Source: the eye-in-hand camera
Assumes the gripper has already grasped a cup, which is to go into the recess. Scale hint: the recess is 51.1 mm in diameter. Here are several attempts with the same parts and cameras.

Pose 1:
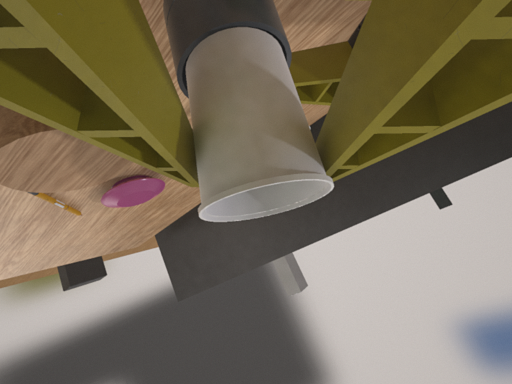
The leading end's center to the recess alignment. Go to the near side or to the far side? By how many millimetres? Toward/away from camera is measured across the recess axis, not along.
far side, 3.6 mm
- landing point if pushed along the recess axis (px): (235, 68)

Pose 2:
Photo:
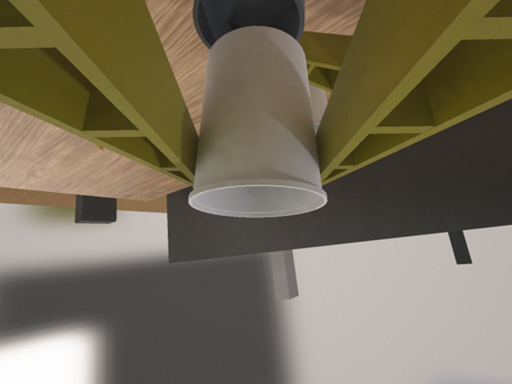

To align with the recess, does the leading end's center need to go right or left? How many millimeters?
left, 5.2 mm

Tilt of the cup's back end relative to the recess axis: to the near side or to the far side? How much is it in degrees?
near side, 1°

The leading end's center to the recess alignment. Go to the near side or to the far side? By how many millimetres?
far side, 2.2 mm
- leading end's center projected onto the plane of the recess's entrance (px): (259, 23)

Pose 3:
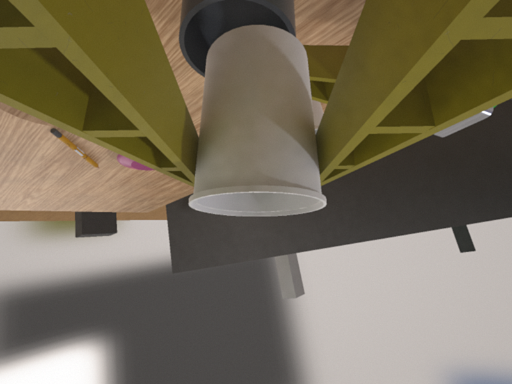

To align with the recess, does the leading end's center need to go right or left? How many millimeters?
left, 8.8 mm

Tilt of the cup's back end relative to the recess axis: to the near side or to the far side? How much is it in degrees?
far side, 2°

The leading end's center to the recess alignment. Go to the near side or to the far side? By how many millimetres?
far side, 2.9 mm
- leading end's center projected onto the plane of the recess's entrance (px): (256, 45)

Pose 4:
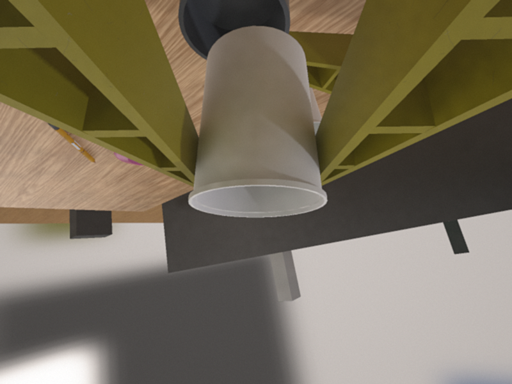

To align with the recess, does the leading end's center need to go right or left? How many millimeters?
left, 10.4 mm

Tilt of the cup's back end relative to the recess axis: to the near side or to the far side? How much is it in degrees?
0°

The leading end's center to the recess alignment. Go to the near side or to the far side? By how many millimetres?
far side, 2.8 mm
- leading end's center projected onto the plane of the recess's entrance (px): (255, 24)

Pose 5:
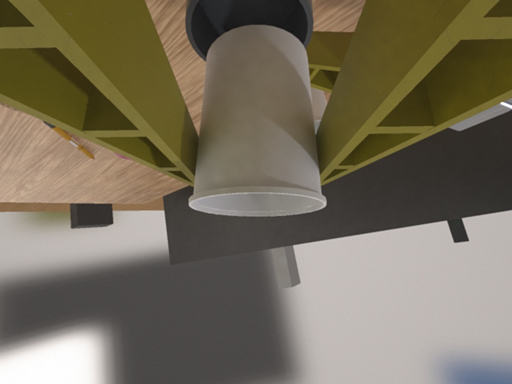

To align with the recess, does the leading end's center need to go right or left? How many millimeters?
left, 3.2 mm

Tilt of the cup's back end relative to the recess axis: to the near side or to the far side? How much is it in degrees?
0°

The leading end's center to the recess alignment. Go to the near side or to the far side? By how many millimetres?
near side, 6.8 mm
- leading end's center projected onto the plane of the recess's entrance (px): (256, 46)

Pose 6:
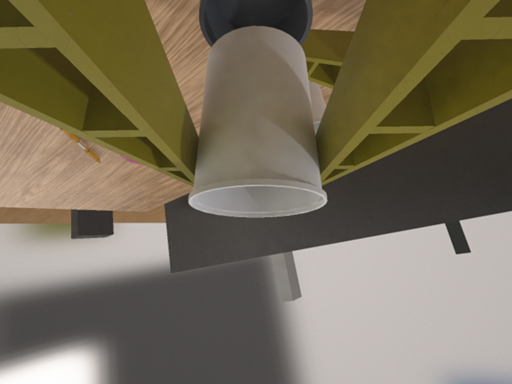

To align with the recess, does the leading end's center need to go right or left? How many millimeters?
0.0 mm

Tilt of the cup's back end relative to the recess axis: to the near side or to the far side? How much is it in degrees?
0°

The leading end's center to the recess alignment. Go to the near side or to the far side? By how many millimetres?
0.0 mm
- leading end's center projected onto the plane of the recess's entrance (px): (255, 25)

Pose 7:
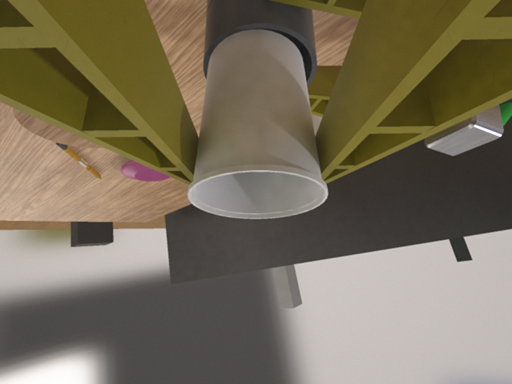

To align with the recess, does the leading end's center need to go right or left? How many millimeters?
right, 2.0 mm

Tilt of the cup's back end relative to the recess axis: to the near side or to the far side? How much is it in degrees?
near side, 5°

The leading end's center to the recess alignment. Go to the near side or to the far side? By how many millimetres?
far side, 2.4 mm
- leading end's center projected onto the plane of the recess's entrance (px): (255, 70)

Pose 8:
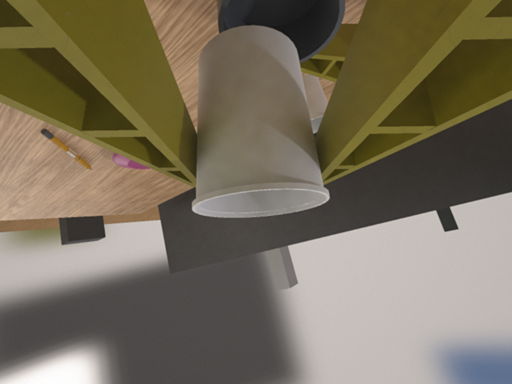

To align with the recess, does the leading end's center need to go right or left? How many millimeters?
right, 16.4 mm

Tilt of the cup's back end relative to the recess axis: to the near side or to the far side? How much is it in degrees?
0°

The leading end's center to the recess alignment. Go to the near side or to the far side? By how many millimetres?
near side, 6.2 mm
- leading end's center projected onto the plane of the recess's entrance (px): (246, 42)
